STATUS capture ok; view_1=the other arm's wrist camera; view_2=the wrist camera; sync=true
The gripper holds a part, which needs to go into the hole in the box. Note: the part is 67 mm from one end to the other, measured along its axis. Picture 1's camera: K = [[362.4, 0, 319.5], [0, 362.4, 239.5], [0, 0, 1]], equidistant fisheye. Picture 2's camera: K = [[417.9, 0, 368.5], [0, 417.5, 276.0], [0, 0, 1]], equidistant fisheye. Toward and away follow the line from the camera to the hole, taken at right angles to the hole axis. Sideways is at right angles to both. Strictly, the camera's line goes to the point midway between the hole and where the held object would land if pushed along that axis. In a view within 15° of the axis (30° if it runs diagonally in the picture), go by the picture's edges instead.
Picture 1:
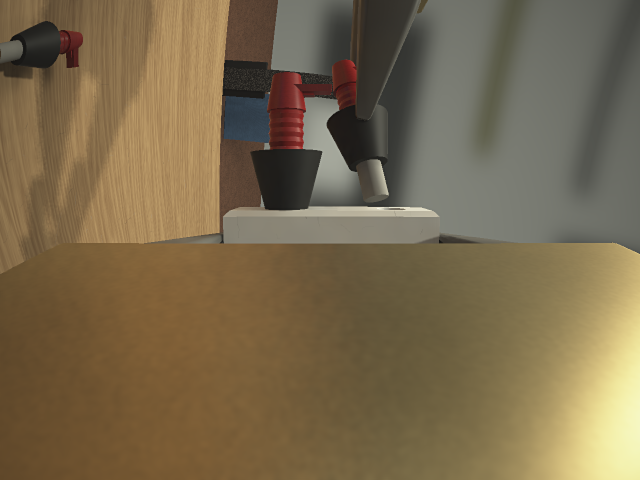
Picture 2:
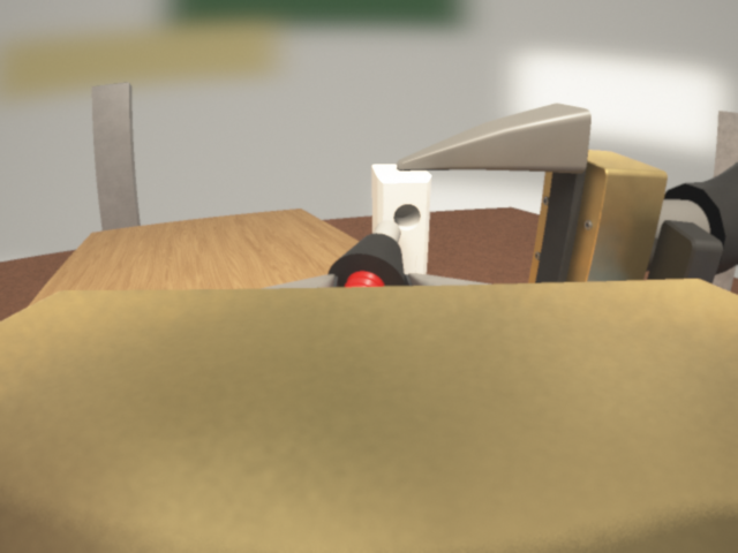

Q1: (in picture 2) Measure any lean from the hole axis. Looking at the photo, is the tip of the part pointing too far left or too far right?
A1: It's pointing too far right.
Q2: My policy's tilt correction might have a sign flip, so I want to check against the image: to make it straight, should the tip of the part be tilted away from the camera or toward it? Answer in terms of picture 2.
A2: The tip should be tilted away from the camera.
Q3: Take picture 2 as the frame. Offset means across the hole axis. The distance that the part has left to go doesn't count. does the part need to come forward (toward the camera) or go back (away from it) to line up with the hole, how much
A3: forward, 0.9 mm
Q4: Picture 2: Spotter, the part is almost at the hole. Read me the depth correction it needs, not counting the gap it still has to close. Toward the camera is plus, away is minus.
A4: +0.9 mm
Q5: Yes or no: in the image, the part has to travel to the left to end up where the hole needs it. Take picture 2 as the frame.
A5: No
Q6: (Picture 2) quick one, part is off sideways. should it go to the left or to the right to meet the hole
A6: to the right
